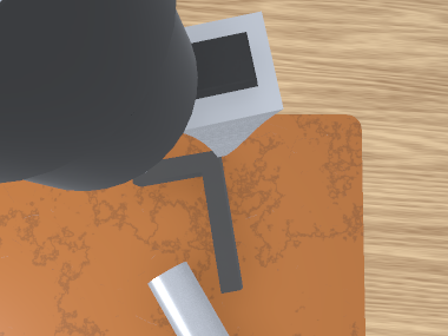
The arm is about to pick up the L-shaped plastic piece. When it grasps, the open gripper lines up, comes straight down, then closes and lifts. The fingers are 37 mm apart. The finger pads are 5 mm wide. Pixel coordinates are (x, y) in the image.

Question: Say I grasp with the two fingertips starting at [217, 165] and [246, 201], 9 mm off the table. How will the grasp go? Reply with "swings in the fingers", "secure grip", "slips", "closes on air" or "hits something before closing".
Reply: hits something before closing
